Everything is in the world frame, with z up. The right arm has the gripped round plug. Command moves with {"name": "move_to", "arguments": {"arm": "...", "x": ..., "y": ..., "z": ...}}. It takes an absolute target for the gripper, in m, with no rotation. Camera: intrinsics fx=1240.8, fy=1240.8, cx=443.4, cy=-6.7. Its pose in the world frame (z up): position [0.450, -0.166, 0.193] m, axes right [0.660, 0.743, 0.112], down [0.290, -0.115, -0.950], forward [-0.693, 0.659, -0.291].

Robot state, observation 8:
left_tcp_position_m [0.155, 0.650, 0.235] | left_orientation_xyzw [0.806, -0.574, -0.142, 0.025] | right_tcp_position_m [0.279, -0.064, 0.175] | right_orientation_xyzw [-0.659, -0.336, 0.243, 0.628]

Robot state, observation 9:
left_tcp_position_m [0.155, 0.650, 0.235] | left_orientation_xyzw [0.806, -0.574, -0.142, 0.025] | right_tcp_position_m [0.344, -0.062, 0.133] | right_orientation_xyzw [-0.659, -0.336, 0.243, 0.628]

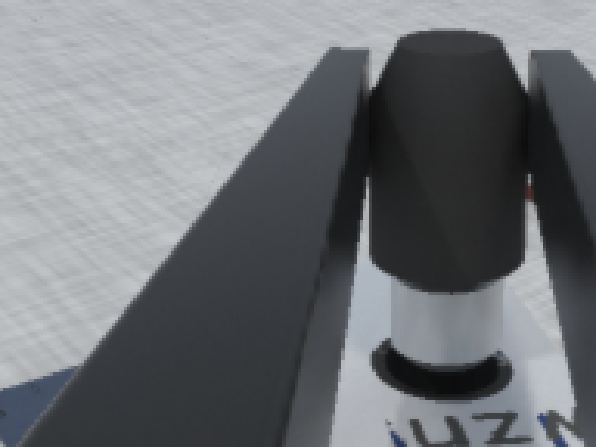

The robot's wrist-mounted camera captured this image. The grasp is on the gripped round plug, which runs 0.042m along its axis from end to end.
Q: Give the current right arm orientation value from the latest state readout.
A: [-0.659, -0.336, 0.243, 0.628]
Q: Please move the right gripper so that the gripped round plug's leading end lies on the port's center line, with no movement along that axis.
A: {"name": "move_to", "arguments": {"arm": "right", "x": 0.343, "y": -0.062, "z": 0.133}}
